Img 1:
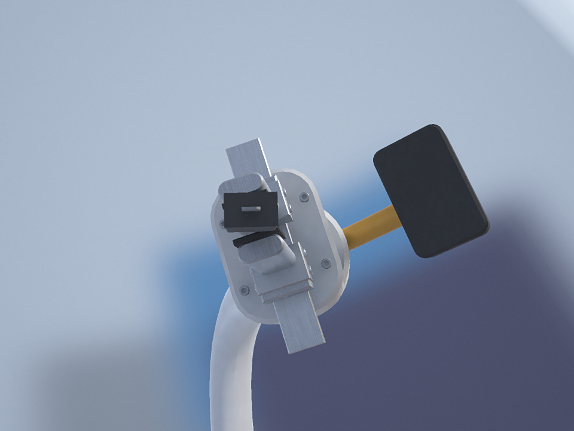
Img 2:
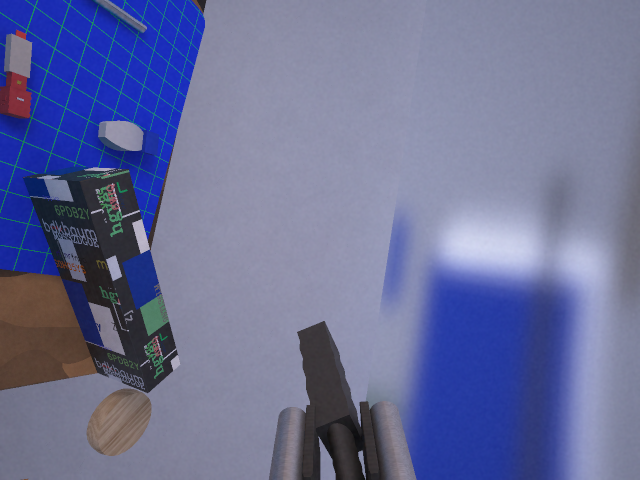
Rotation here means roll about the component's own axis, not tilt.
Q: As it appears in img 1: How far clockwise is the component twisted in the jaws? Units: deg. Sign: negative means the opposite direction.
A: 15

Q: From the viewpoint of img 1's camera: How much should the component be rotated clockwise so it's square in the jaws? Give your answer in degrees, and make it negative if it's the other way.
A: -15
